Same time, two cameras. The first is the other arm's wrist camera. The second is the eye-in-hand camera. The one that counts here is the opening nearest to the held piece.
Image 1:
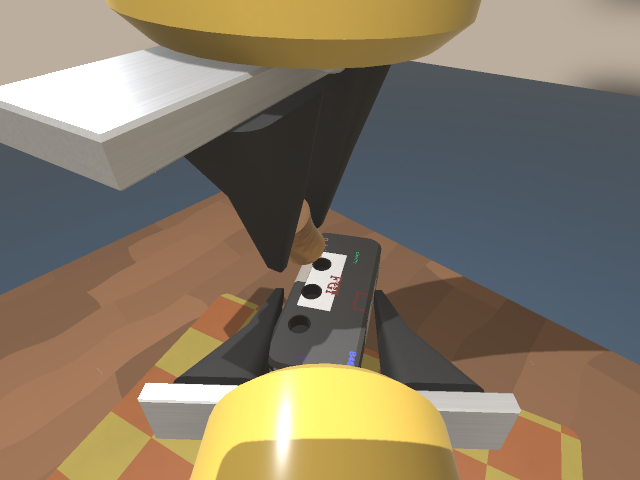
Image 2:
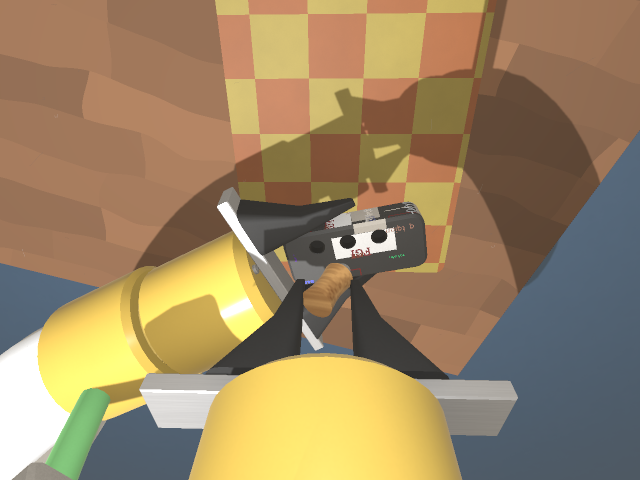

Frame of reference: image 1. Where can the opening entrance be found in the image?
(311, 291)
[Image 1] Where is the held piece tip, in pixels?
(308, 252)
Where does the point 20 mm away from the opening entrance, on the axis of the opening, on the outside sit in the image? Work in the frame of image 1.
(309, 252)
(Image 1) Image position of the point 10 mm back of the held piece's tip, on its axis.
(300, 239)
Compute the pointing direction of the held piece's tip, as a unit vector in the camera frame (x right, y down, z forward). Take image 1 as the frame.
[0.21, 0.43, 0.88]
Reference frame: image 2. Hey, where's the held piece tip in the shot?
(343, 269)
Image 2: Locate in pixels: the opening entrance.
(347, 241)
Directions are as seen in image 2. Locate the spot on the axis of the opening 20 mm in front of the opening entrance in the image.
(349, 264)
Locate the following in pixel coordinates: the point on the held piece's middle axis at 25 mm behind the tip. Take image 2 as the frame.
(317, 302)
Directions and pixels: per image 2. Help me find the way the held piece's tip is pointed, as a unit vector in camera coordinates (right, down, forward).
[0.47, -0.45, 0.76]
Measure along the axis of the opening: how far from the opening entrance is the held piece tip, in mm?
22.3 mm
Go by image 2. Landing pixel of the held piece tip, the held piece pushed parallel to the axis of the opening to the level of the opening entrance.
(342, 244)
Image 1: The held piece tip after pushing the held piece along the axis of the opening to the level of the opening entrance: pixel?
(311, 297)
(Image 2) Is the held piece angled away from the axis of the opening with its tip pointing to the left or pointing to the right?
right
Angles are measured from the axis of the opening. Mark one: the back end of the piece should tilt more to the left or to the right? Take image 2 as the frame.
right
